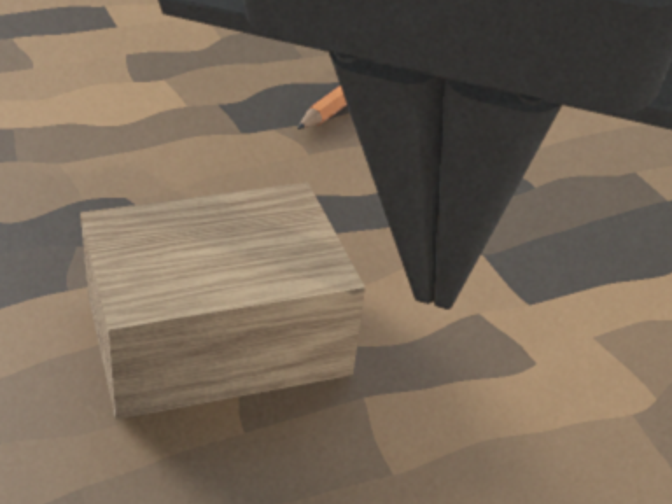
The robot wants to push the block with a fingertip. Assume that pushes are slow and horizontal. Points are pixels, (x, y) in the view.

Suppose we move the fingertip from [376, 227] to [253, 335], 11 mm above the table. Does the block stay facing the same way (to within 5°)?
No.
